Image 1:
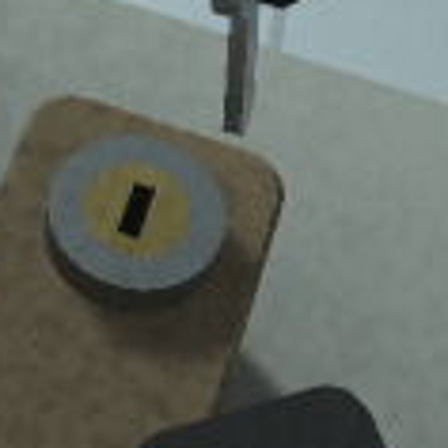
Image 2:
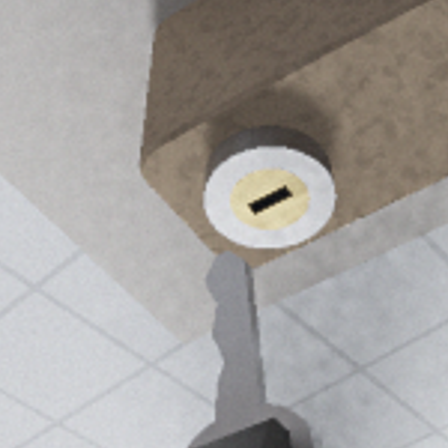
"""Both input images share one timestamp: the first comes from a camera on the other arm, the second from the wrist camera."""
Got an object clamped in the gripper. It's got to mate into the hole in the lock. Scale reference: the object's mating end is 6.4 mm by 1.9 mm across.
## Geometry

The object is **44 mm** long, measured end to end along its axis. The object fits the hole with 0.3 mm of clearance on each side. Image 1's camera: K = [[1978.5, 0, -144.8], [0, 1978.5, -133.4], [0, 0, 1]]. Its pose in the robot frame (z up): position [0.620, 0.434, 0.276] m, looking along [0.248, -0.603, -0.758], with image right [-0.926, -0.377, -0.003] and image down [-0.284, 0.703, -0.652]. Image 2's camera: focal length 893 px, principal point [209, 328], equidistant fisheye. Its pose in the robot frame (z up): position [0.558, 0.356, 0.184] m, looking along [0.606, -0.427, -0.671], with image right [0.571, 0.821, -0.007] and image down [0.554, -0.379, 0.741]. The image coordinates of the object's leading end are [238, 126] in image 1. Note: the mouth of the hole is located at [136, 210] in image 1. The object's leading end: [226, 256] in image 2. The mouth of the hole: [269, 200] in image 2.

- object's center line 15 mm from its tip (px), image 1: [244, 41]
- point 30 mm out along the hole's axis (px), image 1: [166, 59]
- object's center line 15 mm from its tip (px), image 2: [234, 346]
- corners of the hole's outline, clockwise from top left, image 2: [246, 204], [285, 184], [293, 195], [255, 215]
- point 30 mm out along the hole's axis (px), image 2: [279, 346]
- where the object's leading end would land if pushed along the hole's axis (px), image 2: [225, 171]
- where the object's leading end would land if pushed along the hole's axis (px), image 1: [214, 216]
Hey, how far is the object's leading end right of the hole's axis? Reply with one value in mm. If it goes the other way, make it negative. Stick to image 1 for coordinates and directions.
8.8
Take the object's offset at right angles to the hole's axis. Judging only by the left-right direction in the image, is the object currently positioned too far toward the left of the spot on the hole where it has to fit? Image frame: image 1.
No
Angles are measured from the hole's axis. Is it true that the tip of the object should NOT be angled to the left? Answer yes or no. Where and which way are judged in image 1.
no
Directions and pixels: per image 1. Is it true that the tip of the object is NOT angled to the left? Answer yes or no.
yes
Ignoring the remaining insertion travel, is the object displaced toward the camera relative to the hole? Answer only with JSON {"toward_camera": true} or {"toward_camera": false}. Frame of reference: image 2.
{"toward_camera": true}
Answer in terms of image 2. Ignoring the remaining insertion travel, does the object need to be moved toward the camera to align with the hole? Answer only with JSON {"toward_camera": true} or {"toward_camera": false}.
{"toward_camera": false}
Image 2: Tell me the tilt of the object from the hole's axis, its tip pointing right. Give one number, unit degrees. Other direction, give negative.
-3
